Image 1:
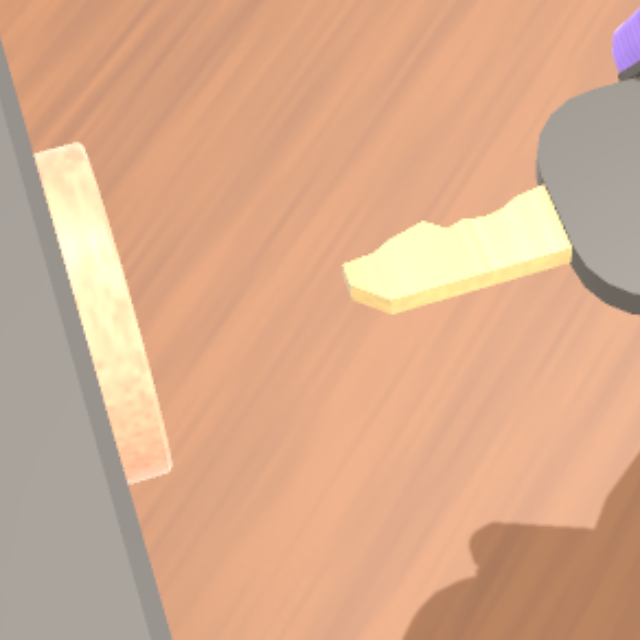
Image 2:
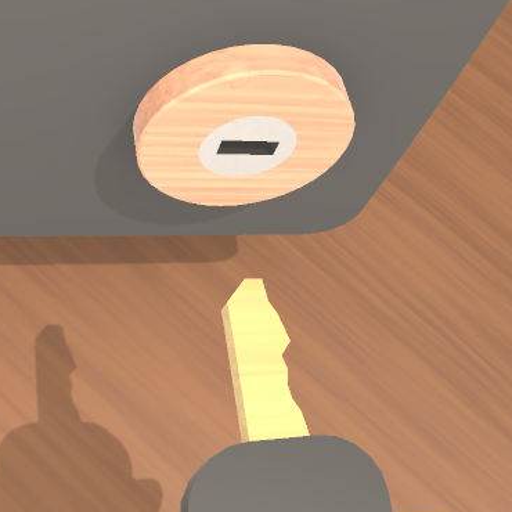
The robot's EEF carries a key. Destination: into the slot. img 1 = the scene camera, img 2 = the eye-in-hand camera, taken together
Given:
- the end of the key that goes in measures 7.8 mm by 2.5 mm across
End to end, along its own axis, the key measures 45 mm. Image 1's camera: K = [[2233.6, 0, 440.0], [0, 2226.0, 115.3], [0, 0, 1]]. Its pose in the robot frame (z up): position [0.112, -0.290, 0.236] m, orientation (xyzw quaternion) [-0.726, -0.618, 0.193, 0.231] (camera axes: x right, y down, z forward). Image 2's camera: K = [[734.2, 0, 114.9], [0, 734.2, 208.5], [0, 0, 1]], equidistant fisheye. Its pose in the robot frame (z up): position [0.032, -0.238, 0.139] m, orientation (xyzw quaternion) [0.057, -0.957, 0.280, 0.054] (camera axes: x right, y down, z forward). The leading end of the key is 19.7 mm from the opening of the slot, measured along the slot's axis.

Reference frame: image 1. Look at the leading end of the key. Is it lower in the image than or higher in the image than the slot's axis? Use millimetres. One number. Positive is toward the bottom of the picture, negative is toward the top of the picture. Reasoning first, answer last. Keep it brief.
Tip at [347, 282], slot at [126, 305]
Gap along the axis ≈ 19.7 mm
Pushed straight in, it lands at [136, 342]
Its miss has a component of 38.3 px toward the bottom of the picture
Scale that way ≈ 11.17 px/mm
Offset = 38.3 / 11.17 = 3.4 mm
Answer: 3.4
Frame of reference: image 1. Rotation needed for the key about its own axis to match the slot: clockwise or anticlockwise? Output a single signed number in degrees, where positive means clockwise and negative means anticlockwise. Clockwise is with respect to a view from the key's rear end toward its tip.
-1
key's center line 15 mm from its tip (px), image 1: [502, 237]
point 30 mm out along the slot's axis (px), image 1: [444, 215]
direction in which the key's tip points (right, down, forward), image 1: [-0.95, 0.26, -0.19]
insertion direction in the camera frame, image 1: [-0.95, 0.26, -0.19]
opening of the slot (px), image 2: [247, 147]
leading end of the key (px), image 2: [249, 283]
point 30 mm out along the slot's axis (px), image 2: [291, 353]
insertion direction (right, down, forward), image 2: [-0.09, -0.85, 0.52]
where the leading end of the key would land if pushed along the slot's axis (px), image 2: [224, 155]
